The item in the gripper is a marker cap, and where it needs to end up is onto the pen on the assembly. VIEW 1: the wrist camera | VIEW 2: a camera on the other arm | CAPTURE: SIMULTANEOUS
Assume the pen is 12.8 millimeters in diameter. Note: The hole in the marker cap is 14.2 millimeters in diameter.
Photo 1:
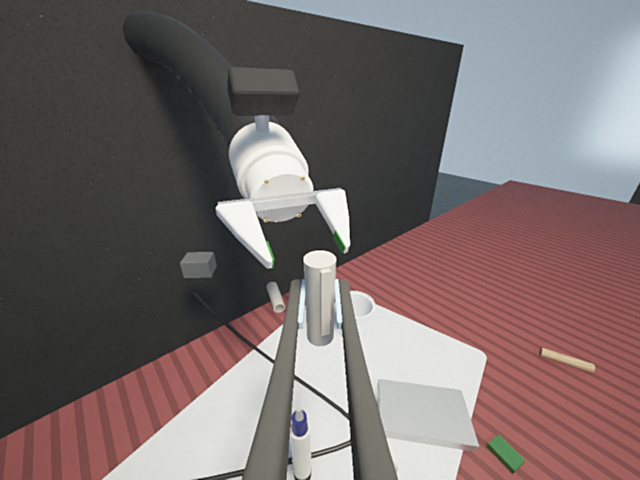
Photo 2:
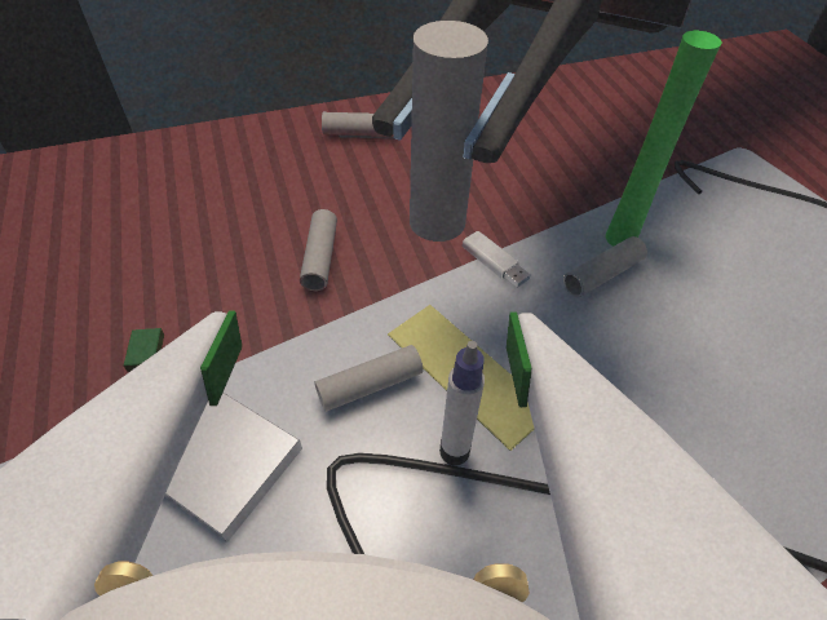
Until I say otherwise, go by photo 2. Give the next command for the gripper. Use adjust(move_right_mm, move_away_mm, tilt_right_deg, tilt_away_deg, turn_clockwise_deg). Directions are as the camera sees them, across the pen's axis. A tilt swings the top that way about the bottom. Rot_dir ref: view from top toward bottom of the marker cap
adjust(17.0, 2.6, 0, 0, 0)
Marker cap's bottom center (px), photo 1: (320, 336)
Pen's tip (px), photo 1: (298, 408)
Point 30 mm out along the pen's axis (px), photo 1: (297, 382)
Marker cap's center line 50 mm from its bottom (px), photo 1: (319, 271)
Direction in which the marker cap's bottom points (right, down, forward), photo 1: [0.01, 0.88, 0.47]
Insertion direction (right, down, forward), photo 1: [0.00, 0.88, 0.47]
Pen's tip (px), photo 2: (472, 344)
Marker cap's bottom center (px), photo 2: (437, 222)
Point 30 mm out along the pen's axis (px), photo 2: (480, 296)
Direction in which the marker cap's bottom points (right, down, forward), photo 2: [-0.02, 0.62, 0.78]
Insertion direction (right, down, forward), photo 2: [-0.02, 0.62, 0.78]
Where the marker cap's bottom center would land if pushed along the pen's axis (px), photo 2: (429, 344)
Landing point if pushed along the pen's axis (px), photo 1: (320, 399)
